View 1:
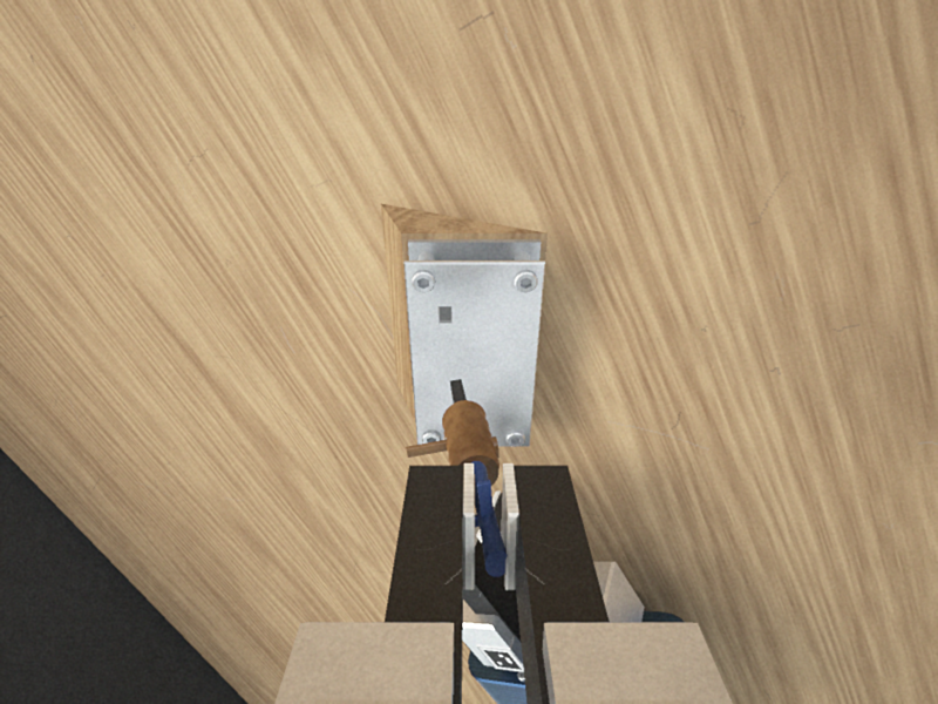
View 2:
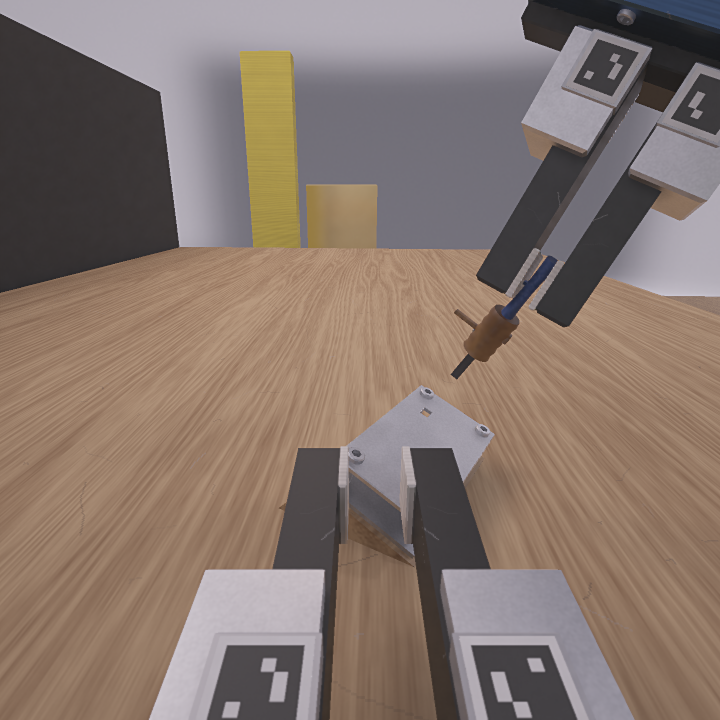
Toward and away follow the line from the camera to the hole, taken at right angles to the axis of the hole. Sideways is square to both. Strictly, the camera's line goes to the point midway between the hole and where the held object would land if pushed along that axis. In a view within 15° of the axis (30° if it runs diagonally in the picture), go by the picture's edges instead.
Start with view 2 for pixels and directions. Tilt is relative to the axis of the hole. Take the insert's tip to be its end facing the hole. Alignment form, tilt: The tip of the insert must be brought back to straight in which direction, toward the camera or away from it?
The tip must be brought back 1.5° toward the camera.

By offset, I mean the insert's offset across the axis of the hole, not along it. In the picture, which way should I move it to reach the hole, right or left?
left

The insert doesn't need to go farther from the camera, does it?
Yes, it does.

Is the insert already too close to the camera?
Yes

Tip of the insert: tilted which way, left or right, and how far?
9.3° to the left

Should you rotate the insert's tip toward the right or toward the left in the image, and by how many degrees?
Toward the right, 9.3°
